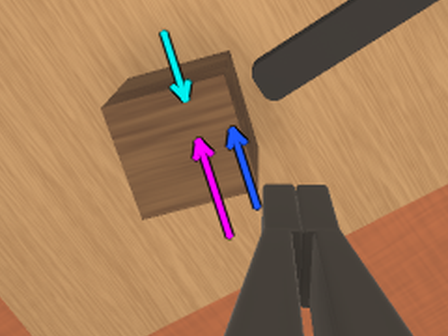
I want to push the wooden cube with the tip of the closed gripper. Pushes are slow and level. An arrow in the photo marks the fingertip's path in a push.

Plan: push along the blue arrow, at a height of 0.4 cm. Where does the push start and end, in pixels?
From (257, 206) to (232, 130)

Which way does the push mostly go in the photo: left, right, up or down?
up

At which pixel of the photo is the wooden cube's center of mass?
(188, 130)

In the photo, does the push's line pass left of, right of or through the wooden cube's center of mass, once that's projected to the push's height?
Right of it

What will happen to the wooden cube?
It slides, and turns counterclockwise by about 20° (seen from above).
